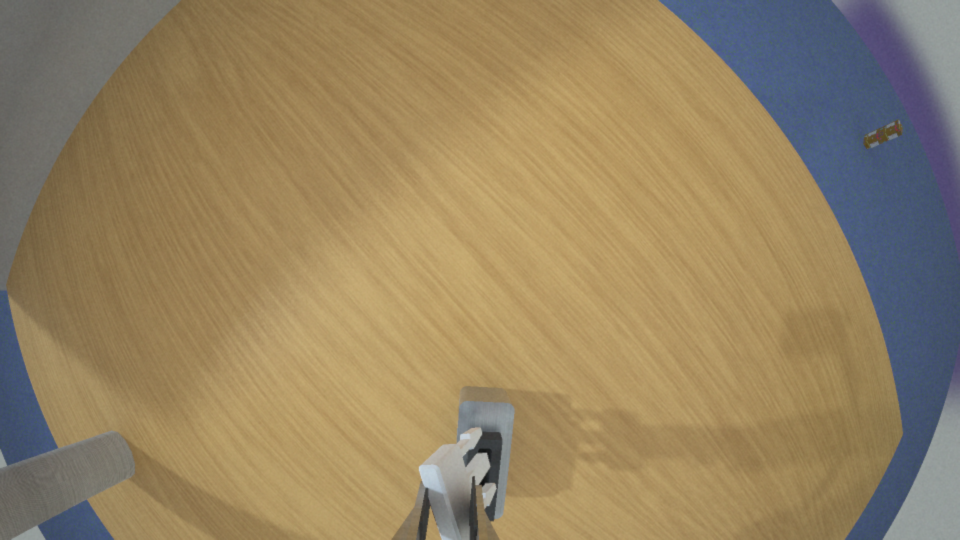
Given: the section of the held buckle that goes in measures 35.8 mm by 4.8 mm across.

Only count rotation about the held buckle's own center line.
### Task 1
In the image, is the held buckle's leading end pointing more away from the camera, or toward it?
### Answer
away
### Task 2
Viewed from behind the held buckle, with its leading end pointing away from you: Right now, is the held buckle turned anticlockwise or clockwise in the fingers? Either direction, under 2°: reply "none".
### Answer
anticlockwise
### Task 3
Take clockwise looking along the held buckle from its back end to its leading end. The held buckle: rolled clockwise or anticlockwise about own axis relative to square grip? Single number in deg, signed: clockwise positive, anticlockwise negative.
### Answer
-18
